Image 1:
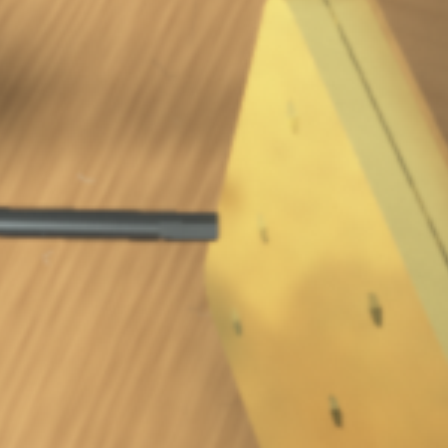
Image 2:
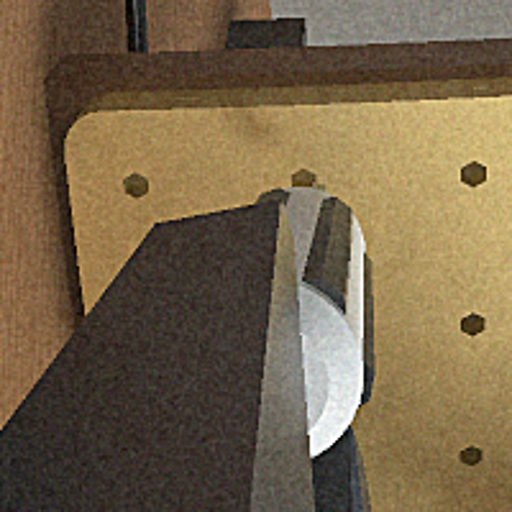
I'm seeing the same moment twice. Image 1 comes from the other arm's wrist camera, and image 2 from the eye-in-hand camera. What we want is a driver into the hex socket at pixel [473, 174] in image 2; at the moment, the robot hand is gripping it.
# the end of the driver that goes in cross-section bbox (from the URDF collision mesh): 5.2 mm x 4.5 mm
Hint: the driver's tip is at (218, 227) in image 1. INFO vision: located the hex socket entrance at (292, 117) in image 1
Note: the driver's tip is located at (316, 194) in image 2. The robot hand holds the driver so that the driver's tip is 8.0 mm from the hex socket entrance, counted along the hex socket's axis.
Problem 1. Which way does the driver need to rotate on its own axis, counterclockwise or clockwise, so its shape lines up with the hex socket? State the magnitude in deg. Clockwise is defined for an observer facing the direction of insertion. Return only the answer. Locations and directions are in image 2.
Clockwise, 11.2°
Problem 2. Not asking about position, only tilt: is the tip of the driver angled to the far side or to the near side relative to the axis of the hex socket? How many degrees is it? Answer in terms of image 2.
Far side, 15.3°
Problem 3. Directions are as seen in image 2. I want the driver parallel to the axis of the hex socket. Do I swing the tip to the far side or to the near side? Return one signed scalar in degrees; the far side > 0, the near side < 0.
-15.3
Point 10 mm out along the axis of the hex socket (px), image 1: (231, 129)
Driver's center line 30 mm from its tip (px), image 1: (38, 223)
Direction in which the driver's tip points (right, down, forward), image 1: [1.00, 0.02, -0.02]
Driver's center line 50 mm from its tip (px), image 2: (302, 241)
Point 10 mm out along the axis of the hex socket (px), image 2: (479, 194)
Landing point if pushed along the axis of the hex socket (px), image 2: (317, 178)
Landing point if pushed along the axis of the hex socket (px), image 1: (263, 217)
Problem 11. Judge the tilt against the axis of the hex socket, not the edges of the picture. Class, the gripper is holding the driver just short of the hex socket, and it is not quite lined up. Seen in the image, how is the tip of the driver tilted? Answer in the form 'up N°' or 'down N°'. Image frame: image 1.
down 12.9°
